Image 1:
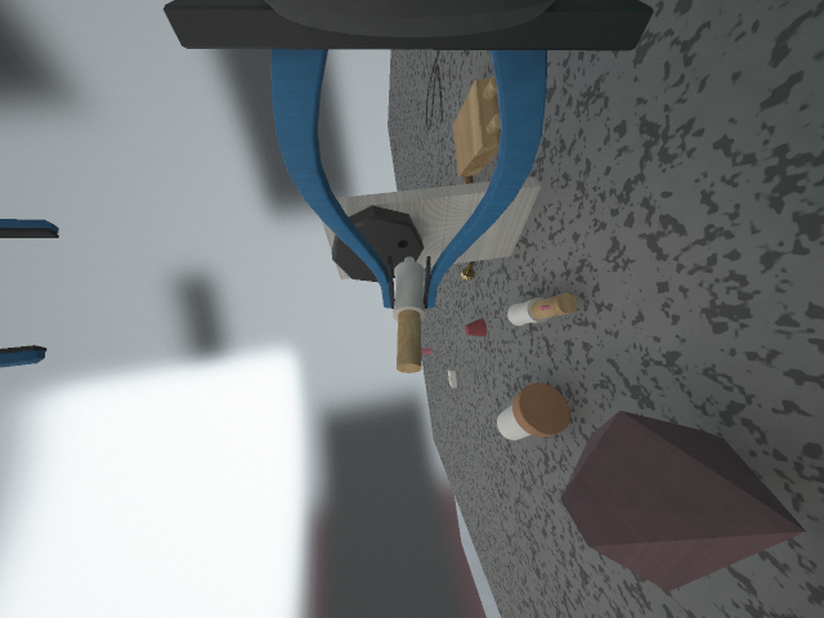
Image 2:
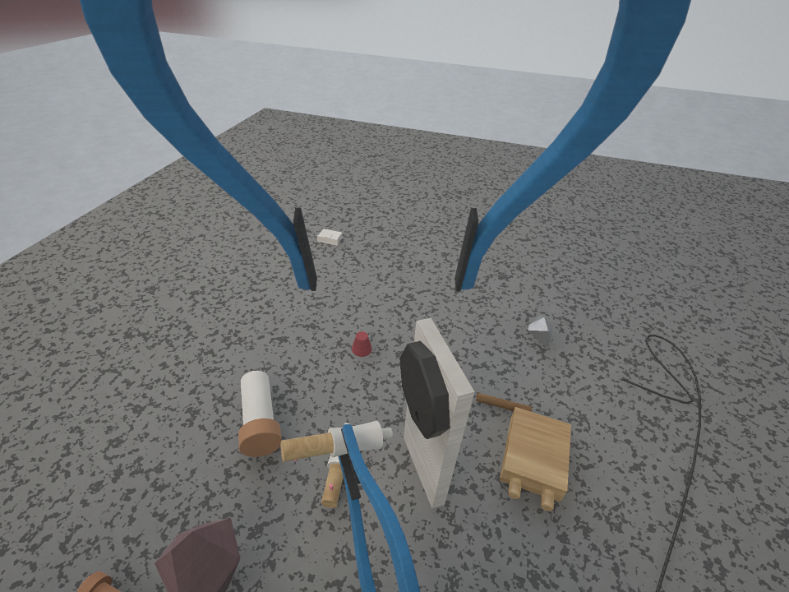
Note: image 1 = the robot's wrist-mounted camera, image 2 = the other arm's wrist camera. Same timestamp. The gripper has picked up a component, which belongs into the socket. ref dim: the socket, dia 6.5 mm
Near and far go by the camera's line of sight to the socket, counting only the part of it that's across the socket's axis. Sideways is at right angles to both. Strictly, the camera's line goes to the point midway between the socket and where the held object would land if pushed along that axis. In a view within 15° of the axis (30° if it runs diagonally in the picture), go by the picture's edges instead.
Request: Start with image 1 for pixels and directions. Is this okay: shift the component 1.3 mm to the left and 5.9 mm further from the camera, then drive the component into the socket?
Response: No. Swing the component's rear end 10° to the right, pivoting on its leading end. Then make that move, and guide it straight in.
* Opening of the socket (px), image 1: (403, 244)
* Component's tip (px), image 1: (409, 260)
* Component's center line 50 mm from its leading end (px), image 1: (409, 337)
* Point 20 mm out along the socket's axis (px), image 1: (408, 267)
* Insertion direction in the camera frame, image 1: [-0.18, -0.83, 0.53]
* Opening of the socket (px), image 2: (417, 415)
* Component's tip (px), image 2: (390, 432)
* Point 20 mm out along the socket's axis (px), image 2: (387, 424)
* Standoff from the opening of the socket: 19.7 mm
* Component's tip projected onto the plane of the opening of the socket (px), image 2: (420, 424)
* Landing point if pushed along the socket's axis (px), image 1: (403, 236)
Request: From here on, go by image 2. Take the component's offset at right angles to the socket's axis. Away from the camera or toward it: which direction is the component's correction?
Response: Away from the camera.
